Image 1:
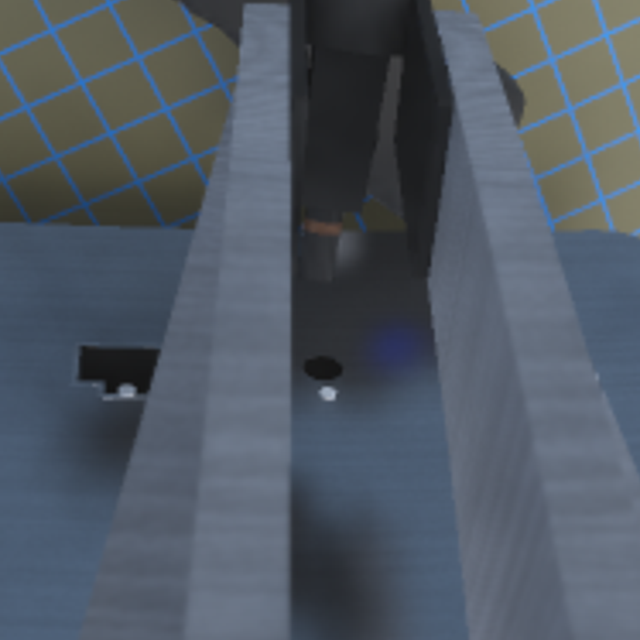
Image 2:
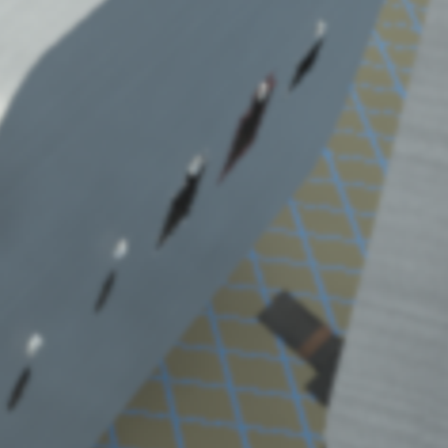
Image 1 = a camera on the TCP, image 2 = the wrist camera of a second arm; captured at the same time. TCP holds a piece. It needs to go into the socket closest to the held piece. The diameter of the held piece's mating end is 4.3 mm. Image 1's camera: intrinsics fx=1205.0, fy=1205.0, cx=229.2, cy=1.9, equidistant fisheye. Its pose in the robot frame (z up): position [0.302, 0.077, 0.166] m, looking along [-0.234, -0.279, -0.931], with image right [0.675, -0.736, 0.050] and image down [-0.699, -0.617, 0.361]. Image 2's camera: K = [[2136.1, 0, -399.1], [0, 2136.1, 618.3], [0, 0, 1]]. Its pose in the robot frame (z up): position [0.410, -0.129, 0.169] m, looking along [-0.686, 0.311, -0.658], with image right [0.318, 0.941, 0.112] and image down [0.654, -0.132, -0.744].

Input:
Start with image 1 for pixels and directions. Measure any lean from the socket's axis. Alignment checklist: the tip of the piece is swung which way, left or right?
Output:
left
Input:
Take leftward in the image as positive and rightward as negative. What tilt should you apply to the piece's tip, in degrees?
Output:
-3.0°
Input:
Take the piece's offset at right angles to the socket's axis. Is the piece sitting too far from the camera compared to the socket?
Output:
No
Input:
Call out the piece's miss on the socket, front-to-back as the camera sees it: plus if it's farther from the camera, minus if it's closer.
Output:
-4.7 mm
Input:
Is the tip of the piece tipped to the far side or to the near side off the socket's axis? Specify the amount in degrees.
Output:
Near side, 19.2°
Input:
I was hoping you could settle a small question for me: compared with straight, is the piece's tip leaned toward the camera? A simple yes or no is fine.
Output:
Yes
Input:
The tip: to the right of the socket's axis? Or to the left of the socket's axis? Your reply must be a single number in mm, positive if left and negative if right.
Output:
+2.3
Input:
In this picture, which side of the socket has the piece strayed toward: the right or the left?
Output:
It has strayed toward the left.
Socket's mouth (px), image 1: [322, 367]
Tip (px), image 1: [314, 277]
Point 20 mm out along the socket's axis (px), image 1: [338, 232]
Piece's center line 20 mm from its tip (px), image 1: [341, 105]
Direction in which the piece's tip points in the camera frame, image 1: [-0.15, 0.99, 0.04]
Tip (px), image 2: [269, 303]
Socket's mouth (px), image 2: [105, 291]
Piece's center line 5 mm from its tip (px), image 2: [305, 334]
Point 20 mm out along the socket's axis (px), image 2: [279, 361]
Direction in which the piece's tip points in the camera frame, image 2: [-0.70, -0.69, 0.18]
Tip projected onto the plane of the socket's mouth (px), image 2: [126, 247]
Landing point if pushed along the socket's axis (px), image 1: [301, 388]
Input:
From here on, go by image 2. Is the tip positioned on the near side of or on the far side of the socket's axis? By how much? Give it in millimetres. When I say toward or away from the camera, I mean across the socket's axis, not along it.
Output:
Far side, 0.6 mm
